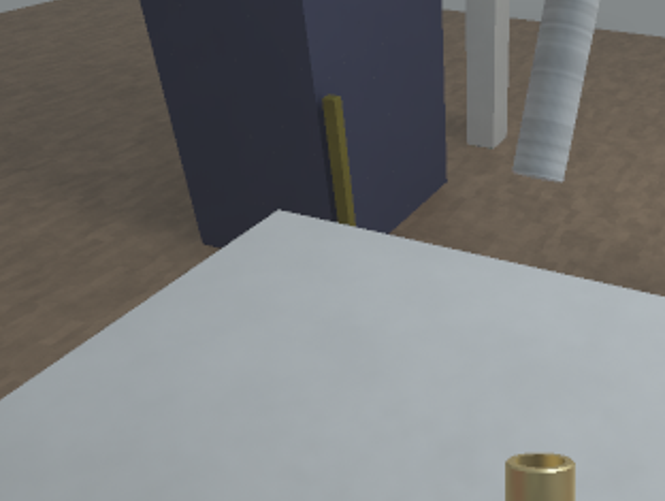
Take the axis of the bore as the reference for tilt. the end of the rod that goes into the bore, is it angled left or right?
left
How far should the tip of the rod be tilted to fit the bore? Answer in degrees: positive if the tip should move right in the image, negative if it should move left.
+11°
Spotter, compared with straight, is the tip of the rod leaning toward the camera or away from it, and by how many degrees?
Away from the camera, 4°
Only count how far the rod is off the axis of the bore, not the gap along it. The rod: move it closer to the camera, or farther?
Farther
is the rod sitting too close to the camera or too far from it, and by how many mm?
too close to the camera, 2.3 mm
